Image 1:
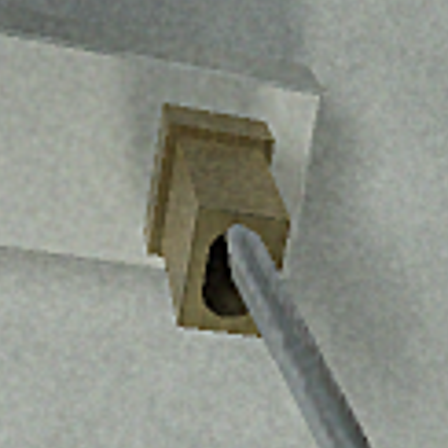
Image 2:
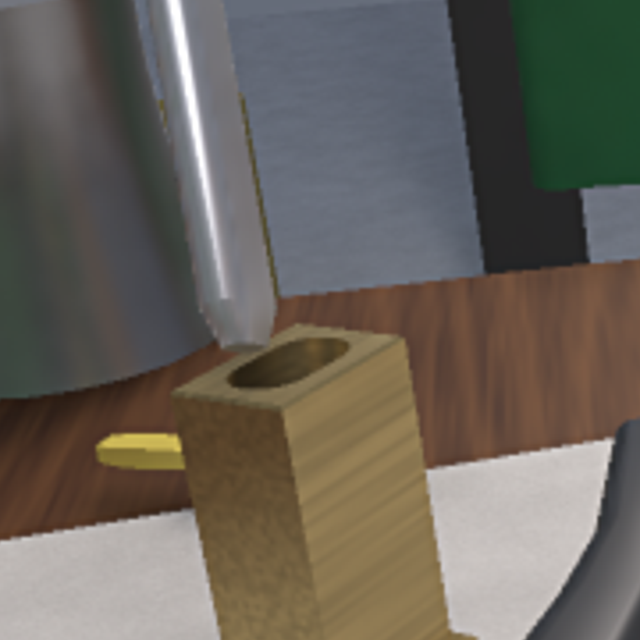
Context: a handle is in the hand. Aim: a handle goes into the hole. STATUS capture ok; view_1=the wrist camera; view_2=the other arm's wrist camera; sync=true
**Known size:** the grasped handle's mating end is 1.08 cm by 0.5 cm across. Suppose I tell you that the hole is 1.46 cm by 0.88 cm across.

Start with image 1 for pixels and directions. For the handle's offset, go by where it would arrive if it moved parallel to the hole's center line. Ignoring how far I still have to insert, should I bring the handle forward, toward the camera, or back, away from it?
I should bring it back.

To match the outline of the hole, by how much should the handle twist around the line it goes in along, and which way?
Clockwise, 21°.

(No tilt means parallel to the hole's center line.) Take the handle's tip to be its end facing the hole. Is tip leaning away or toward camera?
toward

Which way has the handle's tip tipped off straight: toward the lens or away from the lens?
Toward the lens, by 29°.

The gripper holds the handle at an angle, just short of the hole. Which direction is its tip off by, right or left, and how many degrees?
Left, 8 degrees

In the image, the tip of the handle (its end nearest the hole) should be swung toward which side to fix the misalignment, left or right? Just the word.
right
